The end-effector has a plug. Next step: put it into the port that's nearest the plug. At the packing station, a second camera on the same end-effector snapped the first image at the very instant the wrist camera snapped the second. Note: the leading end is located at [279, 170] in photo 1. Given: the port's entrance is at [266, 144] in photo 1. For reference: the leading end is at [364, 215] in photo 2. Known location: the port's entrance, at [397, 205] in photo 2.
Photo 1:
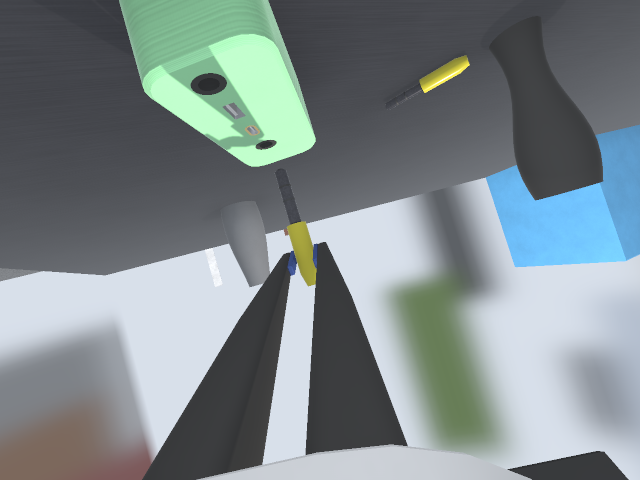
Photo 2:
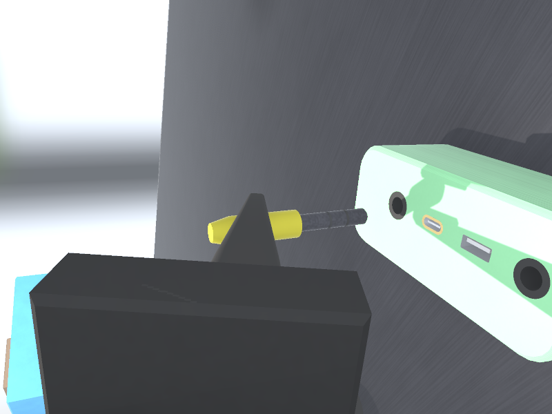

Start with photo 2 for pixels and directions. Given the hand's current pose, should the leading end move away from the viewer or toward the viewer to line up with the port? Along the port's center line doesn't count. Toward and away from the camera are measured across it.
Toward
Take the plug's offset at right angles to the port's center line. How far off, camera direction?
1.4 mm too far from the camera.
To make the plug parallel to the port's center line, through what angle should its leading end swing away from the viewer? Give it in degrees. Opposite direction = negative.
-1
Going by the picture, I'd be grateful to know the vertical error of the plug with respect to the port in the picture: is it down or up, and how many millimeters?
Down, 3.0 mm
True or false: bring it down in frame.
False
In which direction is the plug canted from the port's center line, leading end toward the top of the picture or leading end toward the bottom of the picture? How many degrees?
1° up
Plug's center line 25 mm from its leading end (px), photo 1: [293, 215]
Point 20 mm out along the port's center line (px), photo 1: [276, 180]
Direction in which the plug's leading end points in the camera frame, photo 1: [-0.29, -0.95, 0.07]
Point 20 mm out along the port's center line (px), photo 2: [354, 209]
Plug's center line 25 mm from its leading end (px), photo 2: [307, 222]
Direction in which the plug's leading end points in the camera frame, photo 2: [0.91, -0.09, 0.39]
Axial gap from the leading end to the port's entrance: 15.1 mm
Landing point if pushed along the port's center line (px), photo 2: [396, 213]
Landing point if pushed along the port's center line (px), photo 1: [271, 142]
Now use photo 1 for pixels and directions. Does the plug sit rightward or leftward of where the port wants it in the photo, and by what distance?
Rightward, 3.2 mm
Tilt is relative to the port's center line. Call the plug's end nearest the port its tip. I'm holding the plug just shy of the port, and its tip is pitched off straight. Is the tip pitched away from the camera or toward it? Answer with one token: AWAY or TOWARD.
AWAY
